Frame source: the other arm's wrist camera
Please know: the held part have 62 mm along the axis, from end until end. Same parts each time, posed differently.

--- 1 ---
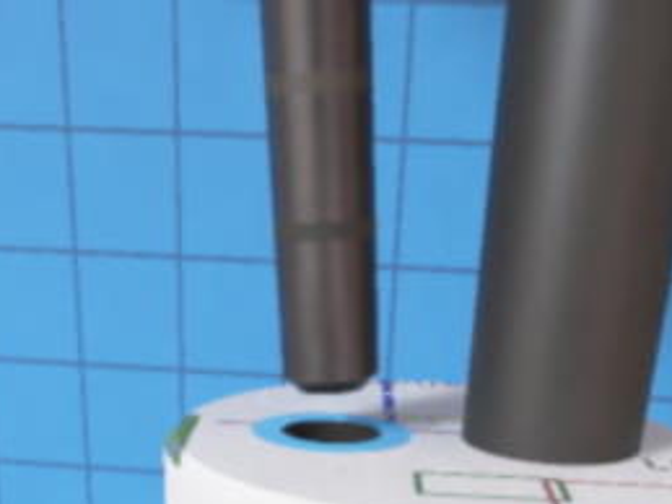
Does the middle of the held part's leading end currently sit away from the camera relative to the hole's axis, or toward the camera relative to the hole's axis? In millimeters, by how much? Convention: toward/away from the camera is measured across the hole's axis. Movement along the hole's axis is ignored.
0.0 mm

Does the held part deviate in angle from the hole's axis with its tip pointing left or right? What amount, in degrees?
5 deg right

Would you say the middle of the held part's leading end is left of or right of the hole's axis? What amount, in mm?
0.1 mm left

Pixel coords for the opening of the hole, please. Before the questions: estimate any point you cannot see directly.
(331, 432)

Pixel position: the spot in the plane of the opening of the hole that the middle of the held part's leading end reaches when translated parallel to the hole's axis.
(329, 432)

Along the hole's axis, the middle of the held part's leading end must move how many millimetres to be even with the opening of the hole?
2.9 mm

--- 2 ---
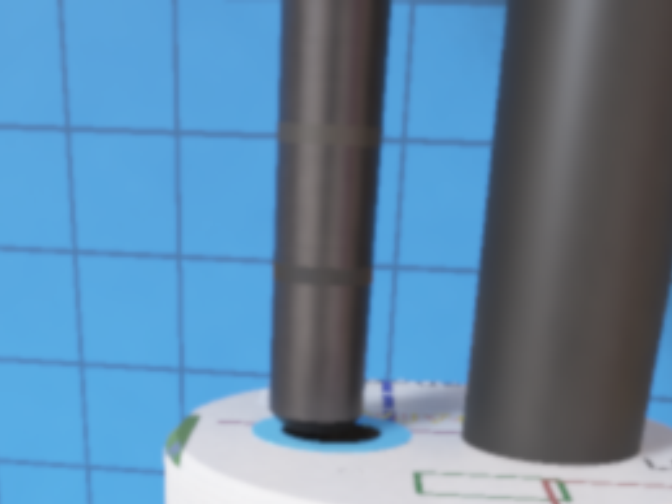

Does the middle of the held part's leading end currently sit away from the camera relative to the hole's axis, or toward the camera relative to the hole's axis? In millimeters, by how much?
0.7 mm away

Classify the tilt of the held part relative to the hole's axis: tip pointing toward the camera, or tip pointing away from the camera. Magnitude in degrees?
1 deg toward

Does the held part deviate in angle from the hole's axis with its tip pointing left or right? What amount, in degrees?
1 deg left

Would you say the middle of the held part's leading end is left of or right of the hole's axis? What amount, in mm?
1.1 mm left

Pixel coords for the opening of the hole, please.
(331, 432)

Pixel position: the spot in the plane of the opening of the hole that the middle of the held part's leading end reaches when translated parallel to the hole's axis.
(315, 428)

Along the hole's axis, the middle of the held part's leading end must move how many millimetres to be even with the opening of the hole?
0.2 mm

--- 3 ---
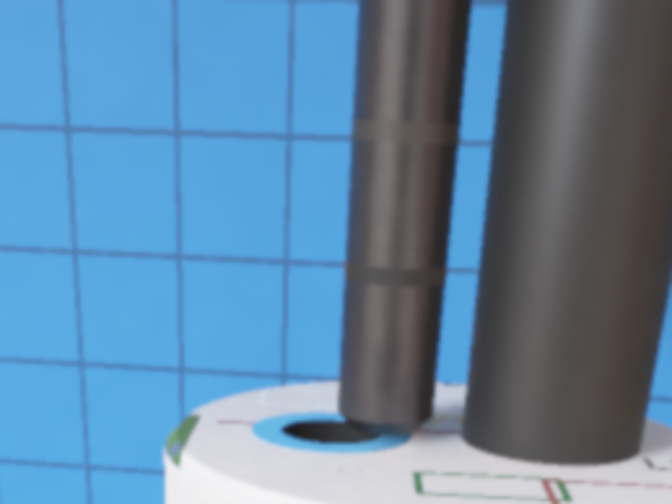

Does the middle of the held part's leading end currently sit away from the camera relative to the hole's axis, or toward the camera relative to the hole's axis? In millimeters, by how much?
0.2 mm toward

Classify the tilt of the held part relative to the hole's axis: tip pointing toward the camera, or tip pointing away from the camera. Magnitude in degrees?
0 deg

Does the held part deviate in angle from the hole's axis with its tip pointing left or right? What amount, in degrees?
0 deg

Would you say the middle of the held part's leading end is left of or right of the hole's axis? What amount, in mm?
3.5 mm right

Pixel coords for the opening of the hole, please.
(331, 432)

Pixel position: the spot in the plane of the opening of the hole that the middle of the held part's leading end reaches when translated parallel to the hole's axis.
(383, 435)

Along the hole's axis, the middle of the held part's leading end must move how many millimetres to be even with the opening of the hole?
0.6 mm

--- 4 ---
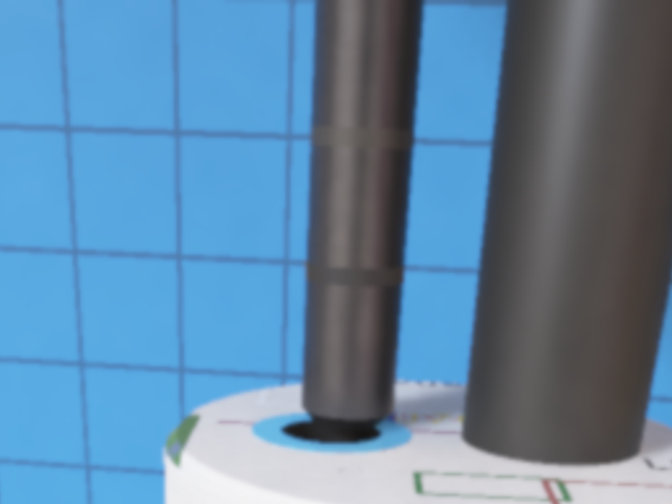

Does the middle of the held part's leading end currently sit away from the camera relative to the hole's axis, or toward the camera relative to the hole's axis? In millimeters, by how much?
2.3 mm away

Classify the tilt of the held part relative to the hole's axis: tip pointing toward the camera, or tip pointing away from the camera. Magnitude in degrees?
0 deg

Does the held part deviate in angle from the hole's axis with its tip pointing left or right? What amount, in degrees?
0 deg

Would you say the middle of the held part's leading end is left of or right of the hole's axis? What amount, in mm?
1.0 mm right

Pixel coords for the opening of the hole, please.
(331, 432)

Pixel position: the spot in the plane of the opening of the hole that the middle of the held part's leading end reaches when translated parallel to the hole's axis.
(346, 424)

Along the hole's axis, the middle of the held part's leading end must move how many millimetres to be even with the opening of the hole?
0.1 mm

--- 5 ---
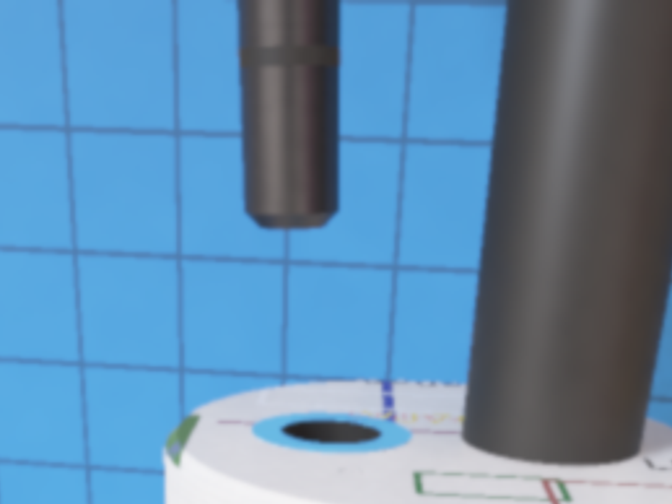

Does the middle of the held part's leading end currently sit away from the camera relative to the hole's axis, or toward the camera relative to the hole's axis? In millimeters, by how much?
6.6 mm away

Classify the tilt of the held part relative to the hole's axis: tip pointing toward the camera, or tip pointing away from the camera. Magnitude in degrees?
0 deg

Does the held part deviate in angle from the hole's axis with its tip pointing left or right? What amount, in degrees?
3 deg right

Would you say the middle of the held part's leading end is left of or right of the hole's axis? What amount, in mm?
3.1 mm left

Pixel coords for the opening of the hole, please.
(331, 432)

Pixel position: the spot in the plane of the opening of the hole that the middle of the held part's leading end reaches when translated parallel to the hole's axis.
(286, 407)

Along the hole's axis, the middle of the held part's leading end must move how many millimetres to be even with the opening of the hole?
11.7 mm

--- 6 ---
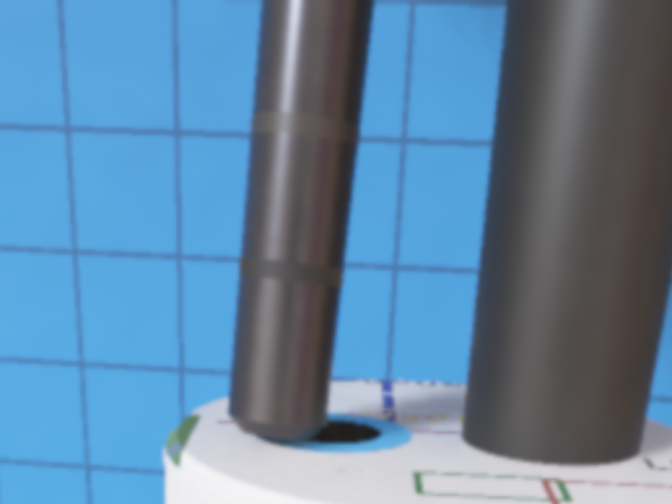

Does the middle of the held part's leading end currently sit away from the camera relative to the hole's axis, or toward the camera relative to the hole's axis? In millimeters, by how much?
3.3 mm toward

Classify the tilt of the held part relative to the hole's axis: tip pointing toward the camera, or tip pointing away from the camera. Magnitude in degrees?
8 deg toward

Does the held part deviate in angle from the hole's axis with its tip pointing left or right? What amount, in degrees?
4 deg left

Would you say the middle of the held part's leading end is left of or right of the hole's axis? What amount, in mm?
3.6 mm left

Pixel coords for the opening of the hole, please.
(331, 432)

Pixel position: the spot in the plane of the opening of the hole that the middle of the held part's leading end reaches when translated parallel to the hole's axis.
(275, 442)

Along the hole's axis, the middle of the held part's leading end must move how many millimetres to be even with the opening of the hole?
0.5 mm

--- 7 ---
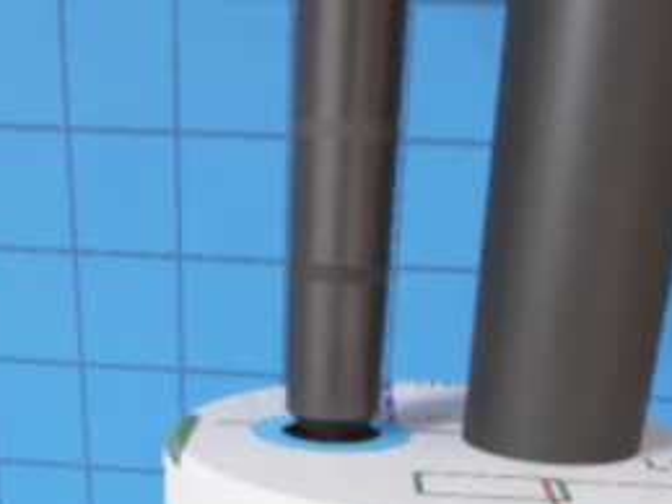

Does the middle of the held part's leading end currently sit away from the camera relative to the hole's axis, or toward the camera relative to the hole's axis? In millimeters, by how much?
0.0 mm

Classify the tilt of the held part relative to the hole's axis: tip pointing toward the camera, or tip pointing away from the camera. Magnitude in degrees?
0 deg

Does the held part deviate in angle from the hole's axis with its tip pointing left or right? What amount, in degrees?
0 deg

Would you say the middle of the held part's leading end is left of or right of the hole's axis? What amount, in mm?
0.0 mm

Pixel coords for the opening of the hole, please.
(331, 432)

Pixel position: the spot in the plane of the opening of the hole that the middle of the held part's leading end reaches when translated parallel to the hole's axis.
(331, 432)

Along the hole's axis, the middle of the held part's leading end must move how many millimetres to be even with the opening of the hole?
0.6 mm

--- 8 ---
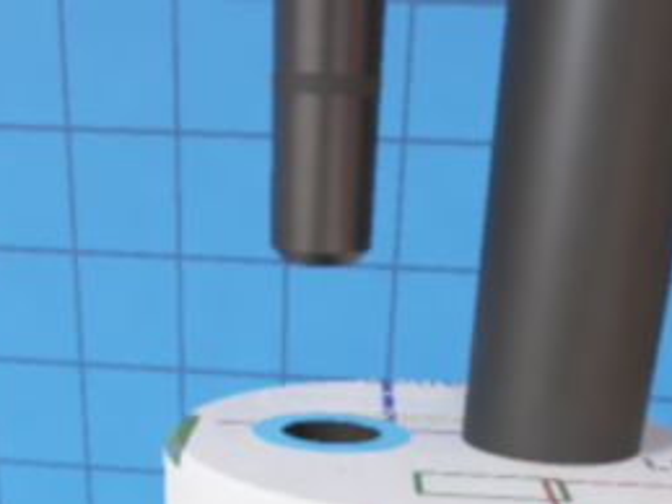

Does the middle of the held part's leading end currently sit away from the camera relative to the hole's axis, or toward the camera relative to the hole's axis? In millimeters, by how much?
0.2 mm away

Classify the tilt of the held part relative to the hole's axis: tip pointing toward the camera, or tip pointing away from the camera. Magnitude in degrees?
2 deg away

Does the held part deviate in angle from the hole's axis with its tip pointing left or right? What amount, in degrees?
0 deg

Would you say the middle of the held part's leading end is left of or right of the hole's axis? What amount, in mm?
1.2 mm left

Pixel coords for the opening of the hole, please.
(331, 432)

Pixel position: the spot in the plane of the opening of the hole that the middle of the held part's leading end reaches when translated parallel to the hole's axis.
(313, 430)

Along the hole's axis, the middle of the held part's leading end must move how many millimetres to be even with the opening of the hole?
10.3 mm
